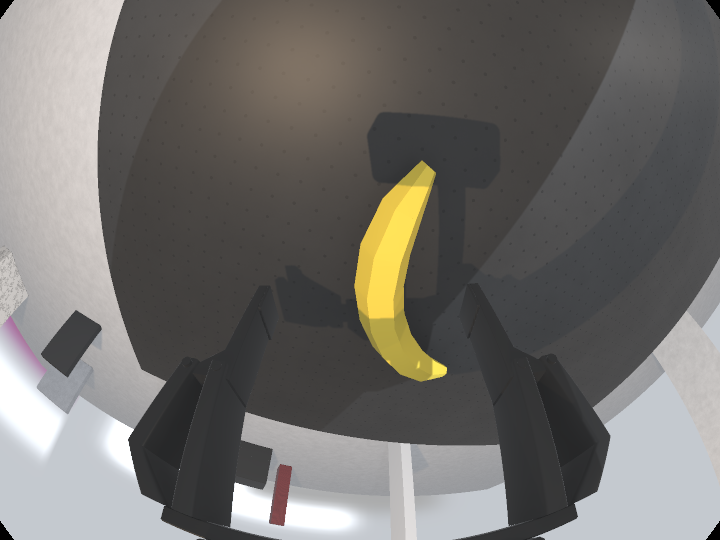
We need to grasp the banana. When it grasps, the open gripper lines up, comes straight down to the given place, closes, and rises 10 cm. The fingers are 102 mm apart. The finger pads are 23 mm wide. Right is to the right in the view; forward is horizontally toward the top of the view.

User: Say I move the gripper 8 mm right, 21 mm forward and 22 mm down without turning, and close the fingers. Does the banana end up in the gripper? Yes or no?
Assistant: Yes

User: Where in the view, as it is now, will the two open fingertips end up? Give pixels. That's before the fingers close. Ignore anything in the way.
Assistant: (292, 248) and (472, 246)

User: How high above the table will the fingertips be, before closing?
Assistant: 8 mm

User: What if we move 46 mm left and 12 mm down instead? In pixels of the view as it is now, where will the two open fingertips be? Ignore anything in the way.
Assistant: (212, 286) and (377, 286)

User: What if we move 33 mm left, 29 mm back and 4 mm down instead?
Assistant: (238, 329) and (397, 332)

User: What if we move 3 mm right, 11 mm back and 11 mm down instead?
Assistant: (288, 304) and (458, 302)

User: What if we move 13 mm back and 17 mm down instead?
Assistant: (285, 300) and (450, 299)

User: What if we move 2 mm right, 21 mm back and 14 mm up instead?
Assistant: (279, 346) and (463, 344)
